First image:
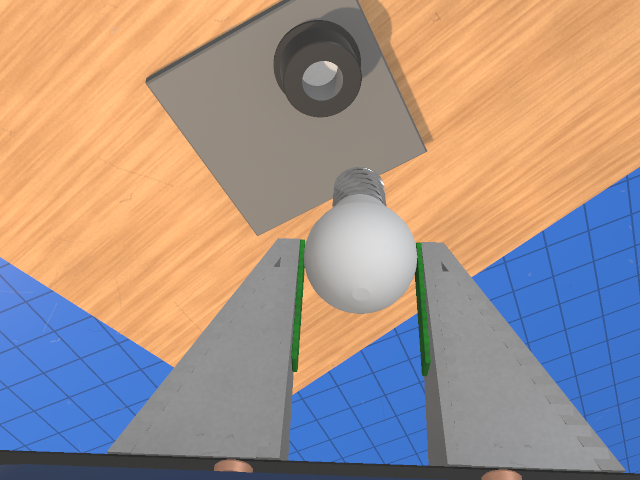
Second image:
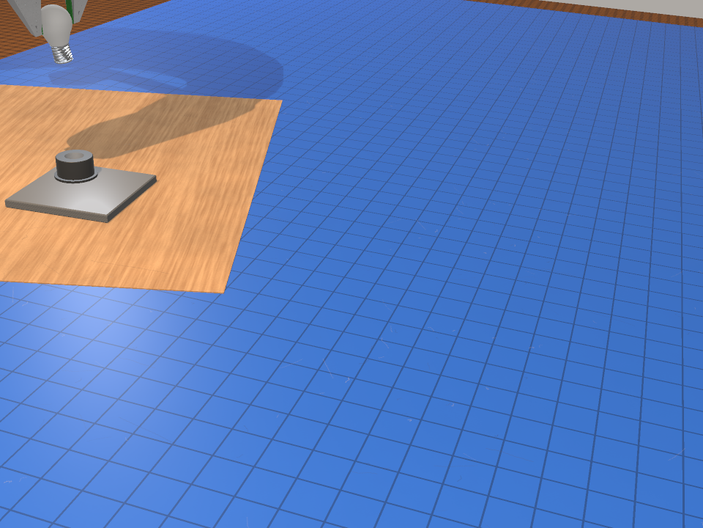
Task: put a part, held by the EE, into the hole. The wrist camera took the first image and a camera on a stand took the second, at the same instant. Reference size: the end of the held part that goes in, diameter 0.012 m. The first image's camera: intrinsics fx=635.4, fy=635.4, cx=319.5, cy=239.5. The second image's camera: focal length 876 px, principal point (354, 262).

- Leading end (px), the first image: (358, 188)
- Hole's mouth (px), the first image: (322, 81)
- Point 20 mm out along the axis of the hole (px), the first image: (331, 107)
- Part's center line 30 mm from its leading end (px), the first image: (360, 271)
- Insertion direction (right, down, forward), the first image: [-0.12, -0.58, 0.80]
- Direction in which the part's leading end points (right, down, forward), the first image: [0.04, -0.59, 0.80]
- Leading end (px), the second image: (63, 60)
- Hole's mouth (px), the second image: (74, 155)
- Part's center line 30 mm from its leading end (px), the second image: (52, 15)
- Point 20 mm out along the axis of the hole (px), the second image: (71, 128)
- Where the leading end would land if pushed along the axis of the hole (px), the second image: (73, 155)
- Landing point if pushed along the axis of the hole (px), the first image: (322, 78)
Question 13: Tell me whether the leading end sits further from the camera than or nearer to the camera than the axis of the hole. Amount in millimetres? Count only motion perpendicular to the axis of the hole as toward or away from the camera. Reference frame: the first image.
Nearer, 0.8 mm
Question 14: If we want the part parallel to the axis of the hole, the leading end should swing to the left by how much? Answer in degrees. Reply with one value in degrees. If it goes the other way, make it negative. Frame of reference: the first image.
9
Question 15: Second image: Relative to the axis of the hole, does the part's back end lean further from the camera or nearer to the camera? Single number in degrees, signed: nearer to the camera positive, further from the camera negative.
5
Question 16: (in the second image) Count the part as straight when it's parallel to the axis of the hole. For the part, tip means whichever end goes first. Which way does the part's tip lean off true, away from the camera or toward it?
Away
